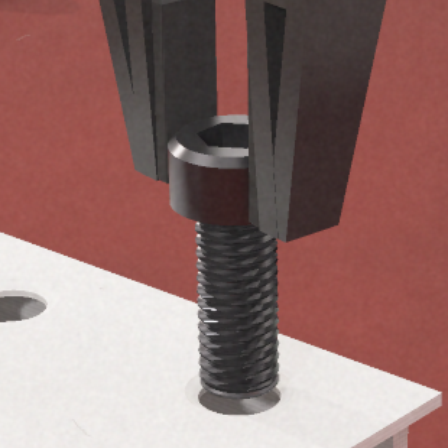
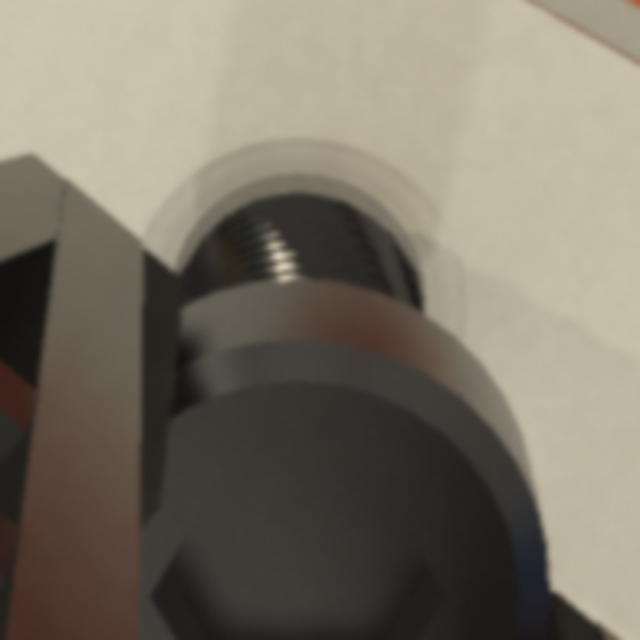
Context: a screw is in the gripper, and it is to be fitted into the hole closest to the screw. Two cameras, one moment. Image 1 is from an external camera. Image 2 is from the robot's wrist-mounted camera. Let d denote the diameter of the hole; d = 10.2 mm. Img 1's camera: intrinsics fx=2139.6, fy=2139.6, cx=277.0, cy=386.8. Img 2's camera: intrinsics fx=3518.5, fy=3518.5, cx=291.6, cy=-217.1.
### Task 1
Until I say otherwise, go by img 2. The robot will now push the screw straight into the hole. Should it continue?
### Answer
Yes. It's lined up and straight, so guide it straight in.
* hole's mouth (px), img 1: (239, 389)
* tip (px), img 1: (239, 382)
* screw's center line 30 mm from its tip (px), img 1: (234, 151)
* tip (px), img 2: (298, 309)
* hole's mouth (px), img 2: (298, 304)
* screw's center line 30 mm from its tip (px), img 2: (297, 573)
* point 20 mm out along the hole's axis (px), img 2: (298, 462)
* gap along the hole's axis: 1.0 mm
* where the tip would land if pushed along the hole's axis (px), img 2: (298, 302)
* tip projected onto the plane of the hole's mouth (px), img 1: (239, 389)
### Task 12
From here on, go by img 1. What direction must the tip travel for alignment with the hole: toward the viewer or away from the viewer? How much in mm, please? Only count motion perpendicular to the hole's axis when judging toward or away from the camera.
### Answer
0.0 mm
